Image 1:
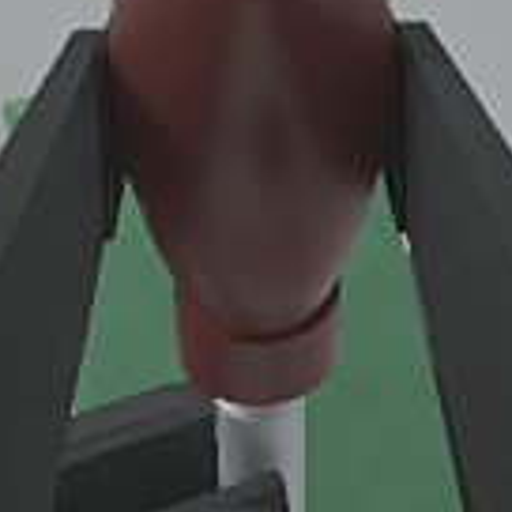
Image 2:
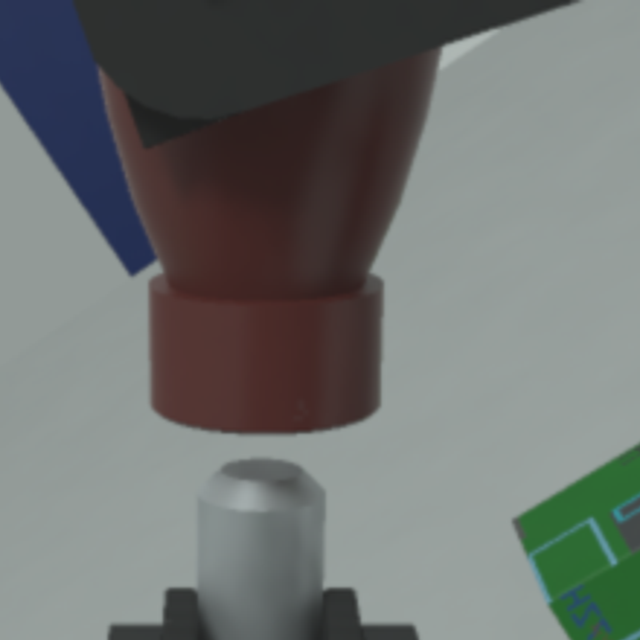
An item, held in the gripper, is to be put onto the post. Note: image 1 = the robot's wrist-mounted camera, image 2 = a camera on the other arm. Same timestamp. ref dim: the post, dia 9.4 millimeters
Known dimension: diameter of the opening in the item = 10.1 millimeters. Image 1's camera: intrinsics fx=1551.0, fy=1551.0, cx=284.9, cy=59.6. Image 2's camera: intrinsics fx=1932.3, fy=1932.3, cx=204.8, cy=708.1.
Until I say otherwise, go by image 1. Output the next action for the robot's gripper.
It's lined up and straight, so guide it straight on.
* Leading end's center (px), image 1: (258, 346)
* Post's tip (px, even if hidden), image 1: (259, 376)
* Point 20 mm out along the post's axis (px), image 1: (256, 232)
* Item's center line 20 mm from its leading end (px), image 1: (254, 195)
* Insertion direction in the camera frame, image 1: [0.01, 0.81, 0.59]
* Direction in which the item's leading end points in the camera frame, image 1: [0.01, 0.81, 0.59]
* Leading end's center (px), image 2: (265, 406)
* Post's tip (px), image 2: (261, 469)
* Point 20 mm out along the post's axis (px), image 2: (264, 186)
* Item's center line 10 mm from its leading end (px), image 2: (266, 264)
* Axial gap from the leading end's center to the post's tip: 4.7 mm
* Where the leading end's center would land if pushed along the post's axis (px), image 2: (264, 470)
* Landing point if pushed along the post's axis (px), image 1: (258, 378)
